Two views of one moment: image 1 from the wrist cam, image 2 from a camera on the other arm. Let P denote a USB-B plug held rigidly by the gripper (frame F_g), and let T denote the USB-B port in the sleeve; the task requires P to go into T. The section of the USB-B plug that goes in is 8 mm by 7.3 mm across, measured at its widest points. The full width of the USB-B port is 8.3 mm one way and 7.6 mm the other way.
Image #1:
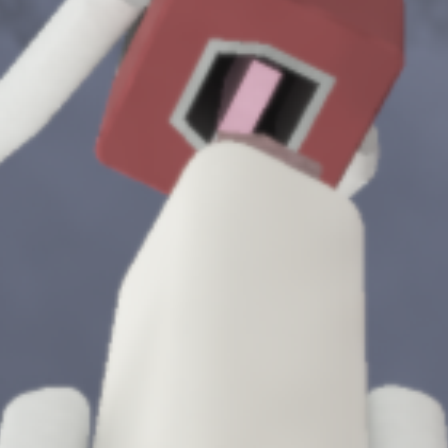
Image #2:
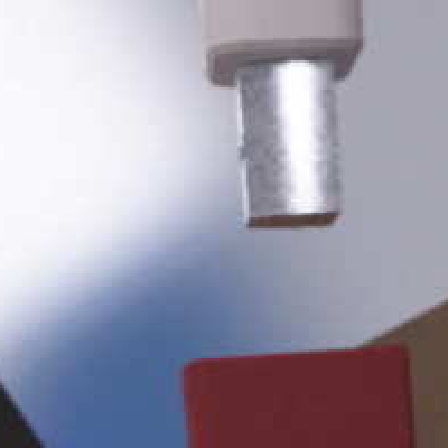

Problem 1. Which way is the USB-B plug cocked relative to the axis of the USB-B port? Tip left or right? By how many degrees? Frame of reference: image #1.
Left, 1°
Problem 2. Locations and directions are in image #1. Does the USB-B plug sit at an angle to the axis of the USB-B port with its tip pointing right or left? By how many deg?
Left, 1°
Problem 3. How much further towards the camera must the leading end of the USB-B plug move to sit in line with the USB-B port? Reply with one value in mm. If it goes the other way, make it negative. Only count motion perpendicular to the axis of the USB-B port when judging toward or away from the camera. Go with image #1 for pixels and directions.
1
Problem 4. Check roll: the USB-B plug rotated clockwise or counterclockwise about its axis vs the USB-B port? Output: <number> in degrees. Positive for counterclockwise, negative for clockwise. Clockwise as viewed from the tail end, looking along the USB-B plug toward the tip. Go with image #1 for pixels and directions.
-2
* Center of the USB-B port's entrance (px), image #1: (247, 108)
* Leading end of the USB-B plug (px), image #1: (246, 186)
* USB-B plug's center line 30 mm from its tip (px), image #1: (230, 391)
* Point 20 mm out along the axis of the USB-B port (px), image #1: (232, 223)
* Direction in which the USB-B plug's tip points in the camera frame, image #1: [-0.01, -0.56, 0.83]
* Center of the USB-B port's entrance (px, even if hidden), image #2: (289, 355)
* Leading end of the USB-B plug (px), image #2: (292, 223)
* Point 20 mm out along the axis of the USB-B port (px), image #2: (268, 103)
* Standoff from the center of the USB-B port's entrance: 10 mm
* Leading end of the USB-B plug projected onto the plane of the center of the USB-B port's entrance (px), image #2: (303, 354)
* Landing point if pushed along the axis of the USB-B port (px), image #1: (253, 129)
